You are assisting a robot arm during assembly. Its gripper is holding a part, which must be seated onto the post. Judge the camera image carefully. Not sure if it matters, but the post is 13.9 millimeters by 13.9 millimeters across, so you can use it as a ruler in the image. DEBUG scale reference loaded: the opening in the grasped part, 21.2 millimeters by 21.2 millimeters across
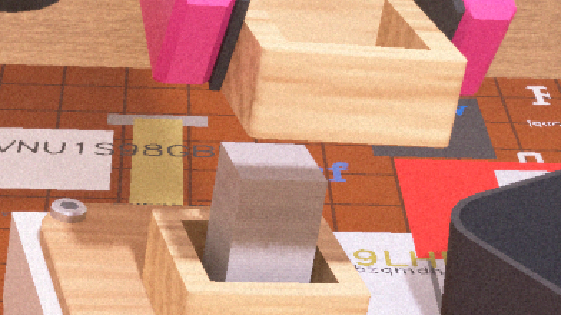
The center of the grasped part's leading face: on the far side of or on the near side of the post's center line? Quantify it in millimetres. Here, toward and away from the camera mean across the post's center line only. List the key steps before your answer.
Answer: Leading end at (321, 102), post at (273, 161)
Gap along the axis ≈ 17.8 mm
Pushed straight on, it lands at (302, 212)
Its miss has a component of 45.0 px to the near side
Scale that way ≈ 2.64 px/mm
Offset = 45.0 / 2.64 = 17.0 mm
Final answer: 17.0 mm to the near side
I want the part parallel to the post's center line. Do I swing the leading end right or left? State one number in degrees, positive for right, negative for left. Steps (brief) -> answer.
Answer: Leading end at (321, 102)
10 mm back along its center line: (333, 38)
If it were straight, that would be at (333, 38)
The difference has a component of 0.7 px right
At about 6.97 px/mm, that's 0.7 / 6.97 = 0.1 mm
Its back end leans asin(0.1 / 10) = 1° that way, so its leading end points left
Final answer: 1
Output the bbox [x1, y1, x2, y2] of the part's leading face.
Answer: [200, 58, 451, 149]
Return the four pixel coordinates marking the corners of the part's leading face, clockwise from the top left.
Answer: (200, 58), (386, 69), (451, 149), (249, 139)
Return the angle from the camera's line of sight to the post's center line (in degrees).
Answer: 67
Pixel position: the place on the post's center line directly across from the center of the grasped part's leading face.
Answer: (291, 56)
